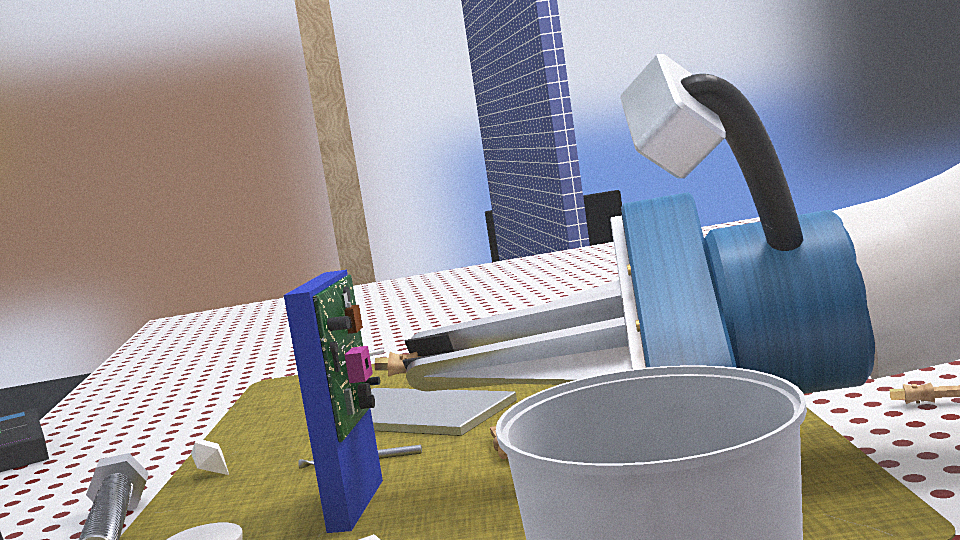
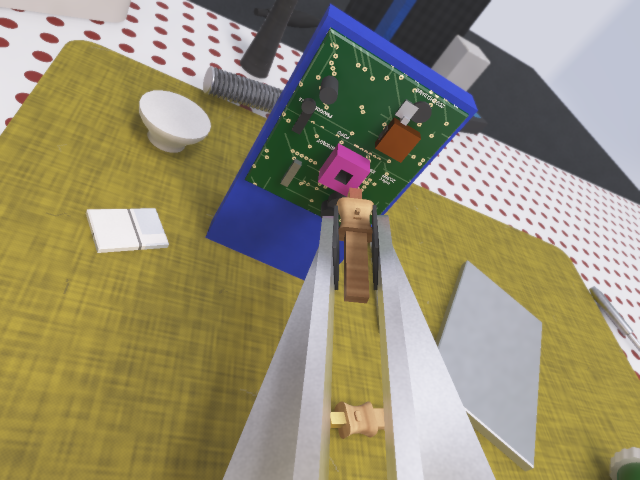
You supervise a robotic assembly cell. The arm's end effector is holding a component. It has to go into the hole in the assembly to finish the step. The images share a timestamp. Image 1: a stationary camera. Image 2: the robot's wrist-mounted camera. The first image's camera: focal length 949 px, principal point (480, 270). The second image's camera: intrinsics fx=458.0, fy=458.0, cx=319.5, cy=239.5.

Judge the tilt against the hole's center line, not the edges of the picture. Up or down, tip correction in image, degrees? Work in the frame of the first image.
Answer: Down 6°
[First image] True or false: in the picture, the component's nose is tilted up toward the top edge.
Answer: True
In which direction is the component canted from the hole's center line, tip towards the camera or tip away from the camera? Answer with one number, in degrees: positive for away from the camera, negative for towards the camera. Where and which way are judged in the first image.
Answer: -9
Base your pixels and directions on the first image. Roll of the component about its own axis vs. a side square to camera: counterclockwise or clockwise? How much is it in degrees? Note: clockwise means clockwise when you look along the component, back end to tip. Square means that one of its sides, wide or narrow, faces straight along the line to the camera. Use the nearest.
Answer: Can't tell exactly from this view: probably between 22° counterclockwise and 71° counterclockwise. A closer look or another angle would help.
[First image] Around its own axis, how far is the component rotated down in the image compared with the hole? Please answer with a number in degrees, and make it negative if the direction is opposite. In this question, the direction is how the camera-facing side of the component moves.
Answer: 21
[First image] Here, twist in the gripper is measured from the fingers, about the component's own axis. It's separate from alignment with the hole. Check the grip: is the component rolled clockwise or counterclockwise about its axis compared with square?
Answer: clockwise
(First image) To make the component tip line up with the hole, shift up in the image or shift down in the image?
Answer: up
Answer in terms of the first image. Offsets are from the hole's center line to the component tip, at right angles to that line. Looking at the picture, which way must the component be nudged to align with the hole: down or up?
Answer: Up
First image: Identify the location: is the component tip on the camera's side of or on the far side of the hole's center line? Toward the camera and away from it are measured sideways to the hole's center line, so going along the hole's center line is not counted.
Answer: far side
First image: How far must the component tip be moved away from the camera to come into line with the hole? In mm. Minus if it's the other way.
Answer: -6
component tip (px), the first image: (375, 364)
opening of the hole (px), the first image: (366, 363)
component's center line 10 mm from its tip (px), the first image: (397, 364)
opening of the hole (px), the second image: (343, 177)
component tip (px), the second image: (354, 192)
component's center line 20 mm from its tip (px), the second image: (355, 238)
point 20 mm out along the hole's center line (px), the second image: (341, 214)
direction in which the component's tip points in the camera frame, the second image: [0.03, -0.81, 0.59]
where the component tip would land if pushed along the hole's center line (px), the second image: (354, 188)
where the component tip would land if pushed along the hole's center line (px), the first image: (370, 364)
